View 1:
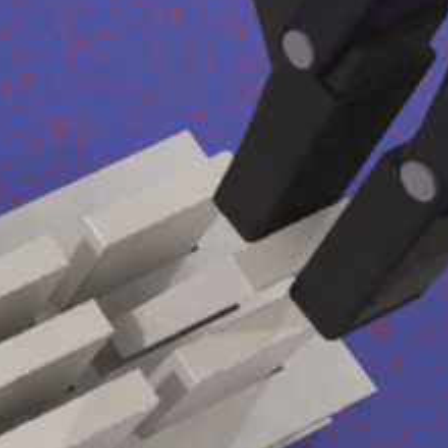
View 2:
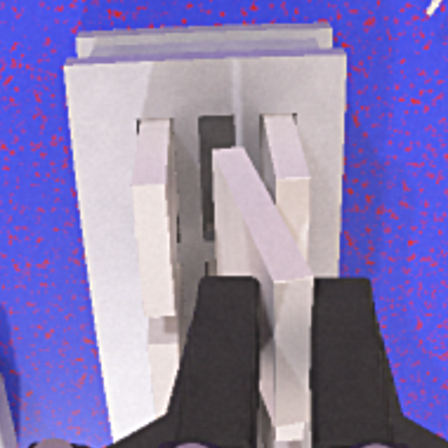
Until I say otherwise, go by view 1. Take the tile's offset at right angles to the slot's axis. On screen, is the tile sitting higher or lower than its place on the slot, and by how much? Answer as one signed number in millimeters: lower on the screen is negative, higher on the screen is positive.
-1.8 mm

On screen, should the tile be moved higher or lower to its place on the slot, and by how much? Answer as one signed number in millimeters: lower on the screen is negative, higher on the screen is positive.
+1.8 mm

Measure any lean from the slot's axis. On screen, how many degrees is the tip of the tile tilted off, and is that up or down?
8°, up

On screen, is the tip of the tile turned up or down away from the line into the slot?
up

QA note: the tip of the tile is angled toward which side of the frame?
Left

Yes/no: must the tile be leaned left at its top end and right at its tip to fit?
yes
